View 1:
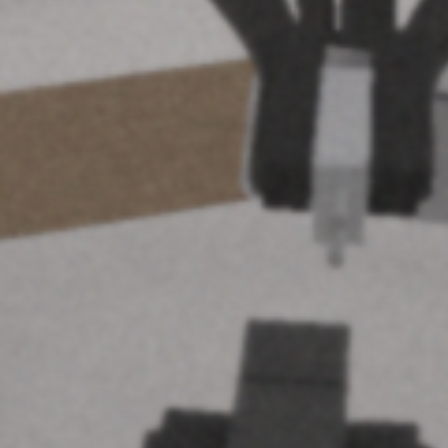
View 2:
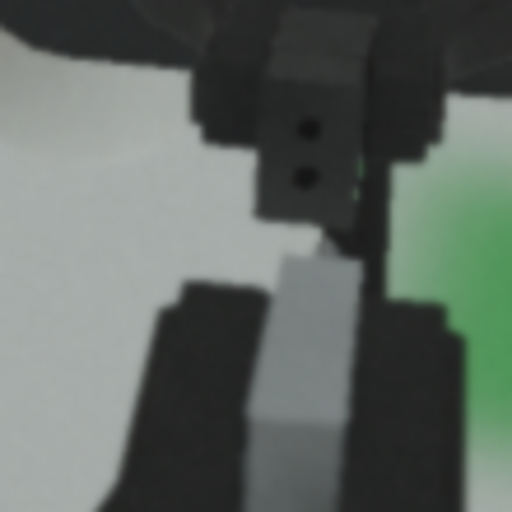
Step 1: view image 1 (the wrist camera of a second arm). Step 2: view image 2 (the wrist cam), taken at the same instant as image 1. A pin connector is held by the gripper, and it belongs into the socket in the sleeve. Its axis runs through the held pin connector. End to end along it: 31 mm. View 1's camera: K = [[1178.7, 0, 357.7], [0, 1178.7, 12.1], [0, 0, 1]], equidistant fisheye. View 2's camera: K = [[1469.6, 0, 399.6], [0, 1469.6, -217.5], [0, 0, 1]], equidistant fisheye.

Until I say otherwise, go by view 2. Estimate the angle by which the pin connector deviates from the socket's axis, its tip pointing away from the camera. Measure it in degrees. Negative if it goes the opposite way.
0
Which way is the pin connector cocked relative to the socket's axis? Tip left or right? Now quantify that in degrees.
0°
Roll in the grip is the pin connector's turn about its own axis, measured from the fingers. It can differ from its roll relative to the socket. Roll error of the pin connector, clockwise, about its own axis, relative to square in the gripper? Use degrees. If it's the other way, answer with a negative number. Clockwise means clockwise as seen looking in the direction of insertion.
0
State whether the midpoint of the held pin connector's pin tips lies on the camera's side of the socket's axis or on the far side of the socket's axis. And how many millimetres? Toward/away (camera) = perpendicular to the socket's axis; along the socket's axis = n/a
2.8 mm to the far side
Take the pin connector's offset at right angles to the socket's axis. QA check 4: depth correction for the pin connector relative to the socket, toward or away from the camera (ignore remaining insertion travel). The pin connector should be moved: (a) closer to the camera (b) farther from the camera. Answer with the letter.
a
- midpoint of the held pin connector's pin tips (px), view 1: (336, 242)
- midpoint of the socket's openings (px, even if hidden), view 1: (296, 379)
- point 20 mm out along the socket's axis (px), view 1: (308, 258)
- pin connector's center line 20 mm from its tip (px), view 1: (342, 148)
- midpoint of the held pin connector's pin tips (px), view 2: (323, 277)
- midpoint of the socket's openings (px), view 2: (307, 155)
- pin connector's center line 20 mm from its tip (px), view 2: (304, 402)
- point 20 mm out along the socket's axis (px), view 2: (288, 245)
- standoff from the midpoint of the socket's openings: 19.0 mm
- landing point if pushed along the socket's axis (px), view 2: (337, 188)
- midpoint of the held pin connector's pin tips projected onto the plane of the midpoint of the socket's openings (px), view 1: (329, 357)
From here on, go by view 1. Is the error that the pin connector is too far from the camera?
No
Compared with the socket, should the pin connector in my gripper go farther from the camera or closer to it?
It should go farther from the camera.
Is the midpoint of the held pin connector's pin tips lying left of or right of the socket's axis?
right
